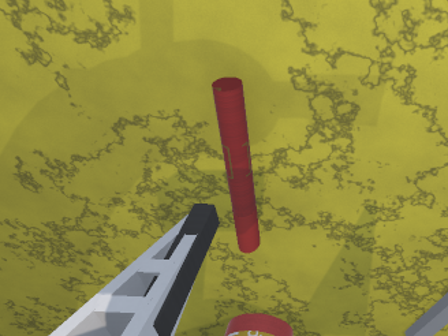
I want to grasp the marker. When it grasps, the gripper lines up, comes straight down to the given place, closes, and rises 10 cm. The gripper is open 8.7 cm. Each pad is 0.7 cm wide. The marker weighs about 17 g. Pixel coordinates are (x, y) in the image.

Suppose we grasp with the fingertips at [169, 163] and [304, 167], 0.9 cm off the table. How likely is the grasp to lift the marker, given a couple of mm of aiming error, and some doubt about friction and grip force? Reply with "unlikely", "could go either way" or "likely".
could go either way
